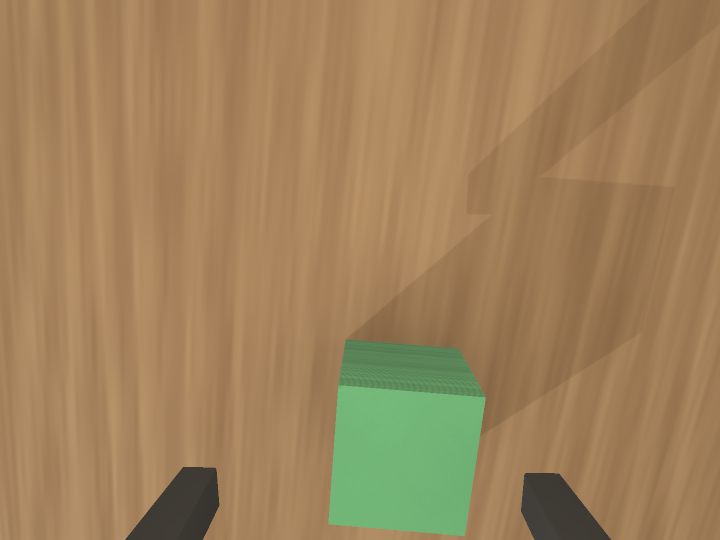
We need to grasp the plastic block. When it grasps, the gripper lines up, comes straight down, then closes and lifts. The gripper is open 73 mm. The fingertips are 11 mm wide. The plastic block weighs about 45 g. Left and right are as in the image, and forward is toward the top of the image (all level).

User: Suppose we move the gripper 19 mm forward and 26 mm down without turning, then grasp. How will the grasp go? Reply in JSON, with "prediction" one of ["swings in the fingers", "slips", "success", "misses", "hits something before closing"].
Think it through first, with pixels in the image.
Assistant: Open fingertips: (245, 366) and (493, 369)
Their height above the table: 16 mm
Way in: clear.
The fingers overlap it by 16 mm from their tips.
Width at the pads: 37 mm
Once gripped, the pads press on it head-on.
Weight: about 45 g
Center of mass: (399, 428), 19 mm horizontally from the middle of where it's gripped
The pads can hold that.
Answer: {"prediction": "success"}

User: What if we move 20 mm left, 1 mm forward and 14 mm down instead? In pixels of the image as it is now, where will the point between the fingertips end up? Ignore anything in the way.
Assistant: (295, 448)

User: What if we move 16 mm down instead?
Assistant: (369, 448)
